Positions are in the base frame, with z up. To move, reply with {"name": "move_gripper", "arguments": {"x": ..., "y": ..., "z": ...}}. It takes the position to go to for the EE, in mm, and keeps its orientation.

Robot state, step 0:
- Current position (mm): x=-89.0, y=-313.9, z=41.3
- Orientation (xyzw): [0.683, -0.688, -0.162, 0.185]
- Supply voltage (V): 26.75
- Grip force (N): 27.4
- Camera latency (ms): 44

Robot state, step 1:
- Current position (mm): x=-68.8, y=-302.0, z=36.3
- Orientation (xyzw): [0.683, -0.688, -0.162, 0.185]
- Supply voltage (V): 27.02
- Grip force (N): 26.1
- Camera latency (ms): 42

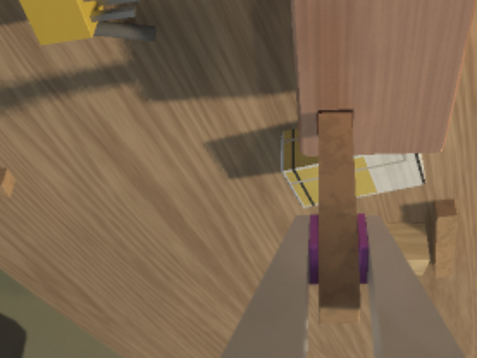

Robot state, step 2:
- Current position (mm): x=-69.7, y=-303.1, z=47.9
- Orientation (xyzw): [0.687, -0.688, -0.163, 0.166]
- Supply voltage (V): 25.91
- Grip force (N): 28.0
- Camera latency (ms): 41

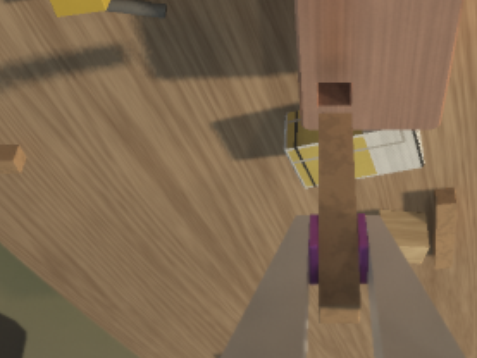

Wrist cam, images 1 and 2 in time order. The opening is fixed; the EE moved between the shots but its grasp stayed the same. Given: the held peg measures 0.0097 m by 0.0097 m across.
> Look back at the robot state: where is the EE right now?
x=-69.7, y=-303.1, z=47.9

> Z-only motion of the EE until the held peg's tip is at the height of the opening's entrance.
{"name": "move_gripper", "arguments": {"x": -69.7, "y": -303.1, "z": 35.9}}

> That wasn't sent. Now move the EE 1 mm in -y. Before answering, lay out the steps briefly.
Now at x=-69.7, y=-303.1, z=47.9
Move by x=0.0, y=-1.0, z=0.0
x: -69.7 + 0.0 = -69.7
y: -303.1 - 1.0 = -304.1
z: 47.9 + 0.0 = 47.9
Final answer: {"name": "move_gripper", "arguments": {"x": -69.7, "y": -304.1, "z": 47.9}}

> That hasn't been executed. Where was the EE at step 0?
x=-89.0, y=-313.9, z=41.3
